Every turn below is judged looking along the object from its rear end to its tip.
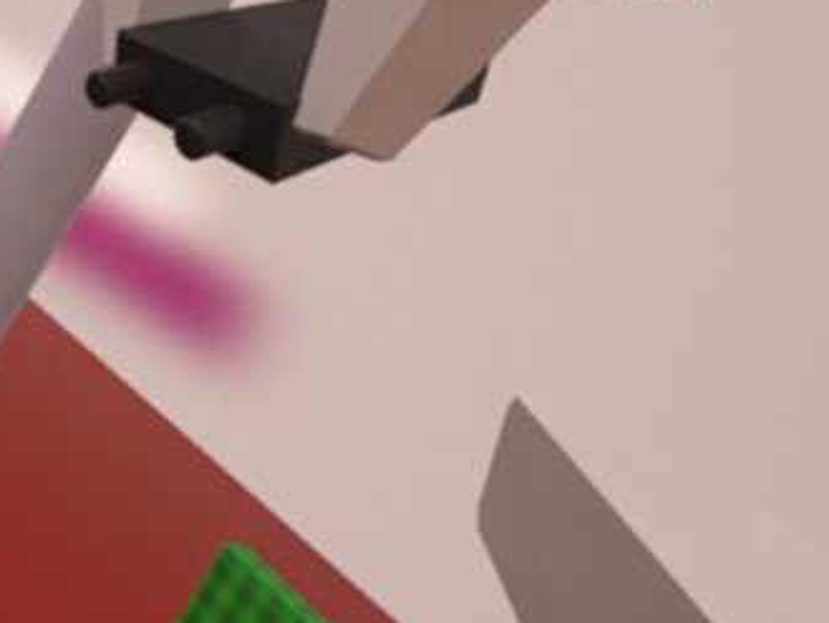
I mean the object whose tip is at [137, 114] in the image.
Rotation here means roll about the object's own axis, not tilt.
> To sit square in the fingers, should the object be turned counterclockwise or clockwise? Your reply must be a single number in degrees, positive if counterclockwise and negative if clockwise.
-7
